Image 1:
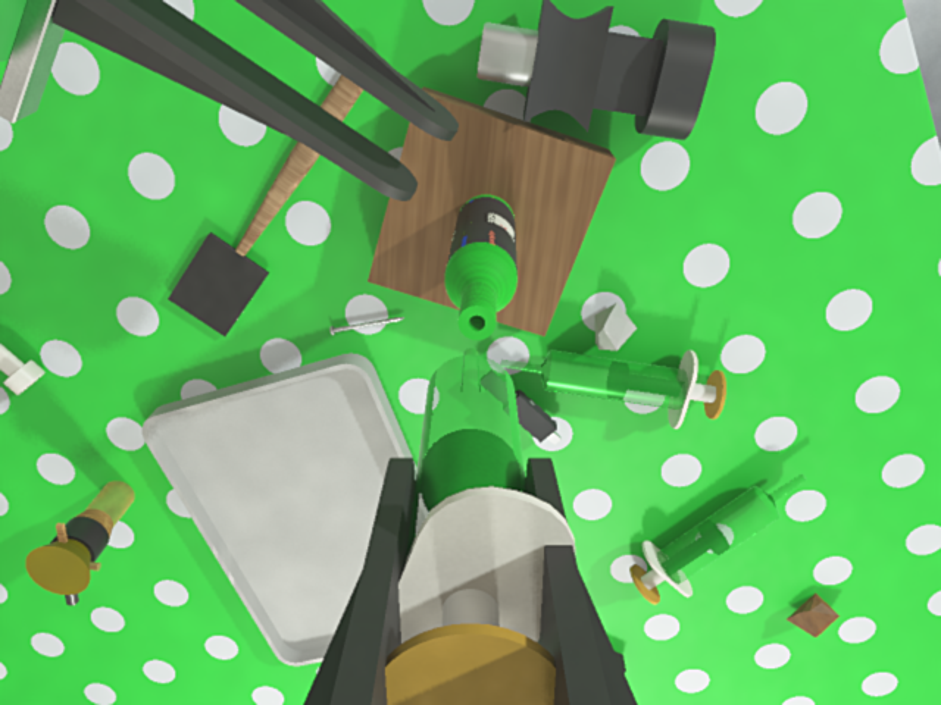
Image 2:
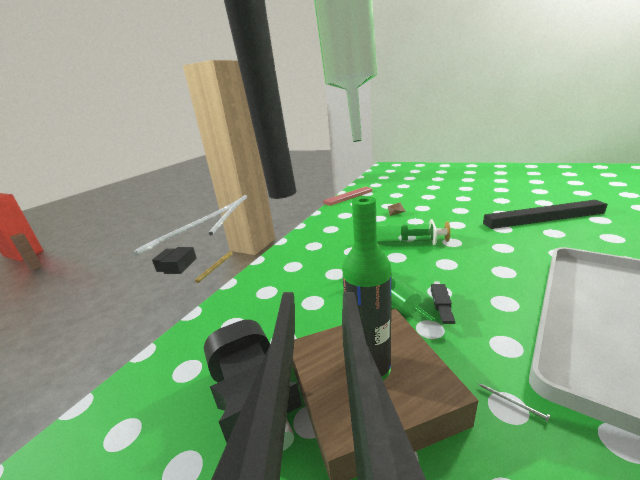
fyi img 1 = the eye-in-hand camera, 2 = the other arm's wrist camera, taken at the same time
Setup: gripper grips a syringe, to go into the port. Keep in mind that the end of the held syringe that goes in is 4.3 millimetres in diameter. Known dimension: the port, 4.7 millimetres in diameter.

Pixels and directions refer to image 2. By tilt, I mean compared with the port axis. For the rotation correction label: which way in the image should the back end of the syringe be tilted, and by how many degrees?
Right, 4°
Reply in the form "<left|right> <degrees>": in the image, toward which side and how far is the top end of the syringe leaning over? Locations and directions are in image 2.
left 4
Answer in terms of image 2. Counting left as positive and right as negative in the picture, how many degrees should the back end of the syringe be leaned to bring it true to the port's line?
-4°
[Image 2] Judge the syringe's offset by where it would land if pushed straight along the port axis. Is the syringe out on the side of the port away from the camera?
No
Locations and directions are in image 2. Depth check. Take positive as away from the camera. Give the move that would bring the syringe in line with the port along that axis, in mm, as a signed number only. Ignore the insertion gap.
+2
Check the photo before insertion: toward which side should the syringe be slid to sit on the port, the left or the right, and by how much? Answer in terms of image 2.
The right, 2 mm
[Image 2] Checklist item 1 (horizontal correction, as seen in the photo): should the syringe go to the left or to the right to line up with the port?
Right
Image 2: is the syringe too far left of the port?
yes
